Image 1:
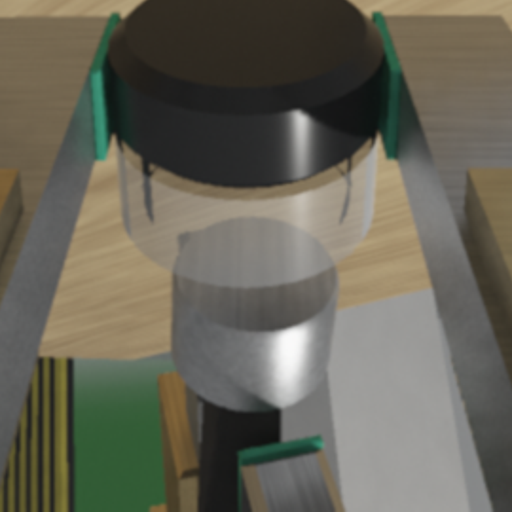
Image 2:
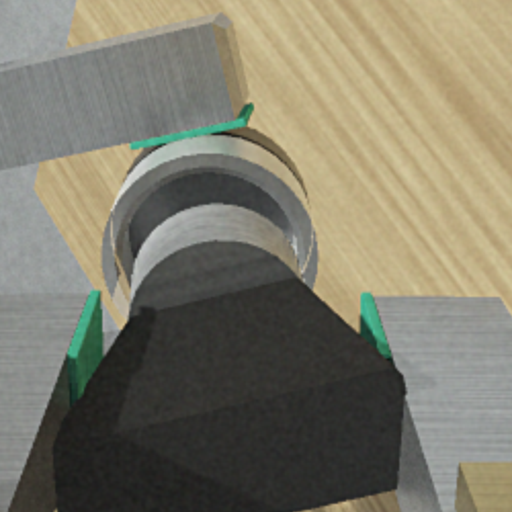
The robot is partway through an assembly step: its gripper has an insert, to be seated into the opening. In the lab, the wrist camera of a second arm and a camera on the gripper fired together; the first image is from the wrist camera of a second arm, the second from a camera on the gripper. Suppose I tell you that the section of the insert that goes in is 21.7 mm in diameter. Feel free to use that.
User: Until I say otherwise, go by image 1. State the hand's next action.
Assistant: Tilt the insert's rear end 3° right and 3° towards the camera, pivoting on its tip. Shift the insert 1.1 mm left and 1.6 mm towards the camera. Then push it straight in.
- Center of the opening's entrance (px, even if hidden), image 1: (246, 199)
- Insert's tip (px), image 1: (256, 270)
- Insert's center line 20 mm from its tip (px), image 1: (248, 376)
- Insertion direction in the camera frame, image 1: [-0.01, -0.88, -0.47]
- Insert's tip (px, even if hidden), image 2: (216, 281)
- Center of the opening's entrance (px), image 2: (209, 259)
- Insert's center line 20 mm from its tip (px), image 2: (222, 350)
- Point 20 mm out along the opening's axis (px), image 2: (205, 313)
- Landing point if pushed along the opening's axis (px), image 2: (218, 250)
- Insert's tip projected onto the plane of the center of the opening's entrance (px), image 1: (255, 191)
